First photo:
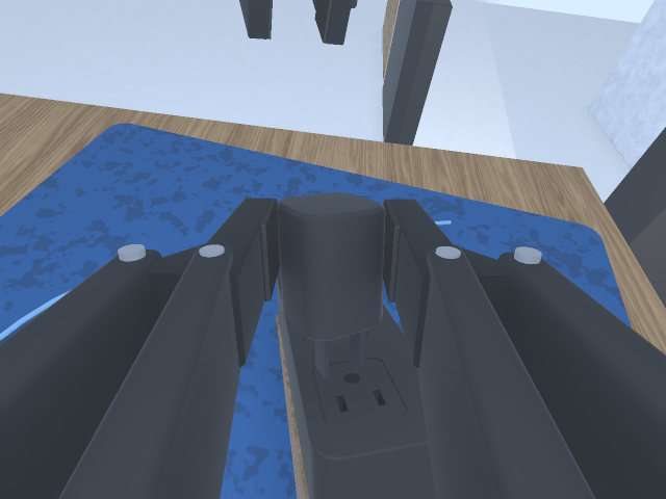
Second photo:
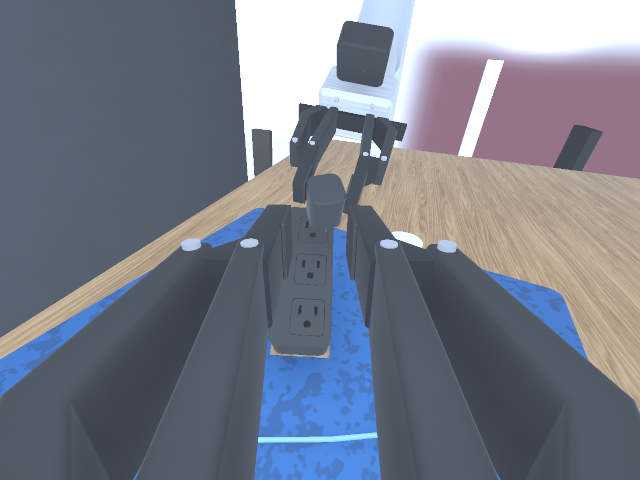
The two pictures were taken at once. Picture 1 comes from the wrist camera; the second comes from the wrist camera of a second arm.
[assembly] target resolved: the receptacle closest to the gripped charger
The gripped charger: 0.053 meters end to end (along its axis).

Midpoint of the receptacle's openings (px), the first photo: (356, 388)
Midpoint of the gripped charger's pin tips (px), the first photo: (332, 358)
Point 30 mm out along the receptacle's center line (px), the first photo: (358, 312)
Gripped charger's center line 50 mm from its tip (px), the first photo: (329, 212)
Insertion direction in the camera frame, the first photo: [0.00, 0.93, 0.37]
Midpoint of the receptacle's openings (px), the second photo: (313, 229)
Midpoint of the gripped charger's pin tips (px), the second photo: (322, 225)
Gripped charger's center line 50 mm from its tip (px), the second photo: (326, 190)
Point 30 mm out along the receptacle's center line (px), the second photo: (314, 209)
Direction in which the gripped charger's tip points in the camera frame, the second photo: [-0.05, 0.48, 0.87]
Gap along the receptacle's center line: 11 mm
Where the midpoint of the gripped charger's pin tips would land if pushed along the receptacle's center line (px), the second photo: (321, 232)
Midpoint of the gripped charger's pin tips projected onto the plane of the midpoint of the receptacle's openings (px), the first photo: (332, 385)

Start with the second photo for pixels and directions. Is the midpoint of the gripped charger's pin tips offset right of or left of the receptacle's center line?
Right

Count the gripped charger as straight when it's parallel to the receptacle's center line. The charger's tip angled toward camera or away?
away

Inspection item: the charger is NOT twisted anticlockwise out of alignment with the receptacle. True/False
False

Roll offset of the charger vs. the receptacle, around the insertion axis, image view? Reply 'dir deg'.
ccw 17

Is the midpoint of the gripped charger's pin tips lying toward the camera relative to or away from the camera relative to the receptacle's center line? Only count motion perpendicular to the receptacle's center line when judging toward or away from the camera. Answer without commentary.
Toward

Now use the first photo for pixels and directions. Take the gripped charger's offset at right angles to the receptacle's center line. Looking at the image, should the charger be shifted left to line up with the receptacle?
No

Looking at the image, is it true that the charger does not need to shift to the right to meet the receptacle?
No

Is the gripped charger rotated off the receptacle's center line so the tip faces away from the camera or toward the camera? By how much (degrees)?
Toward, 3 deg

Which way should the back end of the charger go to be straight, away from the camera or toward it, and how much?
Toward the camera, 3 degrees.
